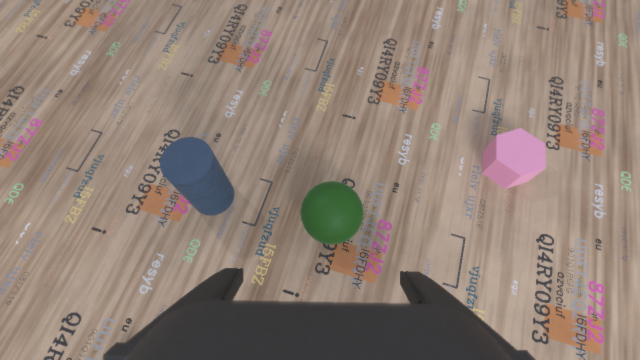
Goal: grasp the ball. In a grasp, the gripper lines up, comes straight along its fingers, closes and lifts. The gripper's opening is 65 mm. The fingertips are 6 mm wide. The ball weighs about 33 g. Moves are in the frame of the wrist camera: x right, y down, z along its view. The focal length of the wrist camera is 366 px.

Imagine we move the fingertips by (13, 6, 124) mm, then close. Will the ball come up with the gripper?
No

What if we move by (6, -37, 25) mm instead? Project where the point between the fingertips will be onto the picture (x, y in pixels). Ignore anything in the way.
(332, 185)

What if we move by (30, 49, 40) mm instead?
(379, 349)

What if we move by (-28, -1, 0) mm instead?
(253, 273)

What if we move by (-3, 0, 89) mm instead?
(316, 240)

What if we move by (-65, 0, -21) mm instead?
(140, 290)

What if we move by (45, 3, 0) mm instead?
(429, 282)

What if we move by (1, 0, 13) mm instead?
(323, 268)
